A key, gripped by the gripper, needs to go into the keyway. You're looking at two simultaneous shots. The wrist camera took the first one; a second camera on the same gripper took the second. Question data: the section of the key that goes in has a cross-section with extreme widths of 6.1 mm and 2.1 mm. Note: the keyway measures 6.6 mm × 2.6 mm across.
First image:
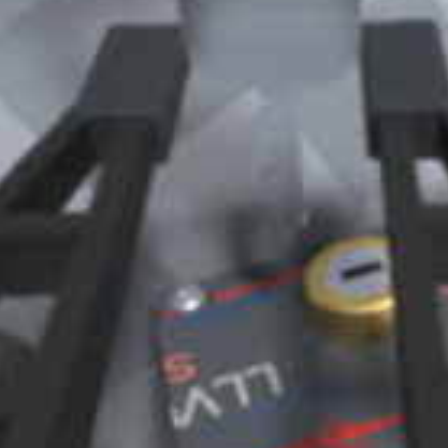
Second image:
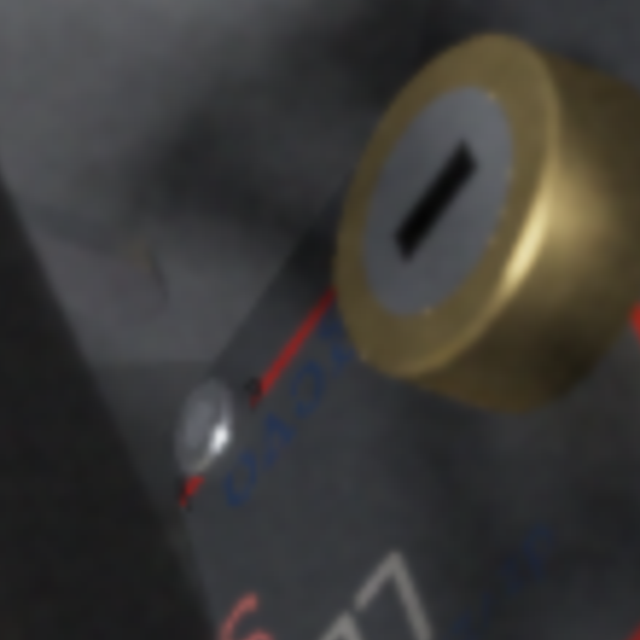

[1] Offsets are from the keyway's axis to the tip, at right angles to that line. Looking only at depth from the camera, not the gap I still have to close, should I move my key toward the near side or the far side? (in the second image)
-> Toward the near side.
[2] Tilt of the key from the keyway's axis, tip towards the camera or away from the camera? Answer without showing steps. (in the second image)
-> Away
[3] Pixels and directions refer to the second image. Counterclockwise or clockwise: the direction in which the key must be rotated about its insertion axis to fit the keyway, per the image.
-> counterclockwise
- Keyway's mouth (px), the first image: (361, 270)
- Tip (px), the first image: (283, 237)
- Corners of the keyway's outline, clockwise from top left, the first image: (339, 272), (379, 260), (384, 269), (344, 281)
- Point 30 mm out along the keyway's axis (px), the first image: (335, 100)
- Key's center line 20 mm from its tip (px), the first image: (277, 127)
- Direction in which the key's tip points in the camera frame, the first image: [0.00, 0.86, 0.51]
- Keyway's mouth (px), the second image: (435, 201)
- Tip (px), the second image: (155, 300)
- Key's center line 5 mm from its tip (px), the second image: (79, 274)
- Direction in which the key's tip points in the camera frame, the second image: [0.86, 0.29, 0.42]
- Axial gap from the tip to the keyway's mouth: 10.1 mm
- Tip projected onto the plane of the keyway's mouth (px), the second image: (321, 358)
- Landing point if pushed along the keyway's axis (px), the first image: (294, 291)
